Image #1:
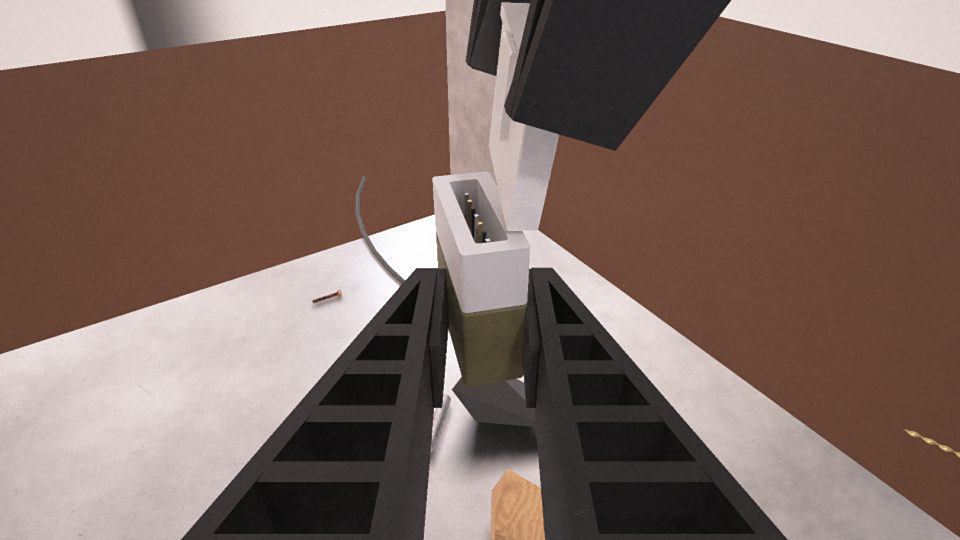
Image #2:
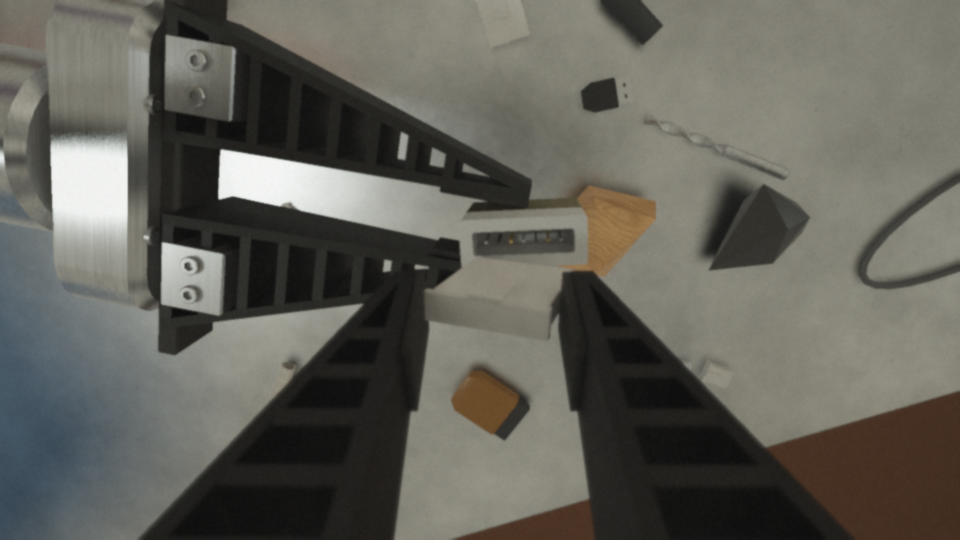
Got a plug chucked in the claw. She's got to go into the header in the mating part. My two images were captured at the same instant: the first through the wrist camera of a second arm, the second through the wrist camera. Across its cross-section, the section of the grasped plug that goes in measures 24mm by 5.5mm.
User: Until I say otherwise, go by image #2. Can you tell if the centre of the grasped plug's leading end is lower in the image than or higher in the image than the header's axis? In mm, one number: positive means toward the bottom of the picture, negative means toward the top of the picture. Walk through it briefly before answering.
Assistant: Leading end at (523, 273), header at (523, 242)
Gap along the axis ≈ 4.0 mm
Pushed straight in, it lands at (523, 269)
Its miss has a component of 26.7 px toward the bottom of the picture
Scale that way ≈ 4.05 px/mm
Offset = 26.7 / 4.05 = 6.6 mm
Answer: 6.6
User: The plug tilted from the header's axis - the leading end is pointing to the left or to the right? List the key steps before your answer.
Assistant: Leading end at (523, 273)
20 mm back along its center line: (495, 302)
If it were straight, that would be at (521, 300)
The difference has a component of 25.8 px to the left
At about 4.97 px/mm, that's 25.8 / 4.97 = 5.2 mm
Its tail end leans asin(5.2 / 20) = 15° that way, so its leading end points to the right
Answer: Right
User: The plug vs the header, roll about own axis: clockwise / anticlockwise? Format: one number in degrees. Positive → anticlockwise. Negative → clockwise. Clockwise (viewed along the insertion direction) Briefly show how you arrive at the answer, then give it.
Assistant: Across its leading end, its midline runs from (475, 267) to (574, 280)
Matched to the header, that would run from (475, 271) to (574, 275)
So it's rolled about 5° clockwise
Answer: -5
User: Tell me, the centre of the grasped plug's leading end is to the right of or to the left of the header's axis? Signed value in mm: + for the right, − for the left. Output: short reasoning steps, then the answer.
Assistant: Leading end at (523, 273), header at (523, 242)
Gap along the axis ≈ 4.0 mm
Pushed straight in, it lands at (523, 269)
Its miss has a component of 0.9 px to the right
Scale that way ≈ 4.18 px/mm
Offset = 0.9 / 4.18 = 0.2 mm
Answer: 0.2
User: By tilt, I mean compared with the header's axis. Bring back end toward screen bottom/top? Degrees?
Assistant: Toward screen top, 2°
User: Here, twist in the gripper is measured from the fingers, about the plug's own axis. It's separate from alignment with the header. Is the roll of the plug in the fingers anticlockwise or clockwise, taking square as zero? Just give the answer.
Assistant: Clockwise
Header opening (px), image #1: (476, 208)
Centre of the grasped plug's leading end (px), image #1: (511, 185)
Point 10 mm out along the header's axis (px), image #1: (475, 157)
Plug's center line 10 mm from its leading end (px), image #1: (518, 140)
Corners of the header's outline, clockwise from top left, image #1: (449, 181), (477, 178), (509, 239), (475, 244)
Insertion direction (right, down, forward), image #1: [0.00, 0.82, 0.57]
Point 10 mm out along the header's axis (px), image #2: (522, 252)
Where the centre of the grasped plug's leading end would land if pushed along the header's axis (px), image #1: (511, 204)
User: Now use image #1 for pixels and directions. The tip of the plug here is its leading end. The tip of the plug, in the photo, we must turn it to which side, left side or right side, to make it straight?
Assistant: right
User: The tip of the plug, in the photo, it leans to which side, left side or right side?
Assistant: left
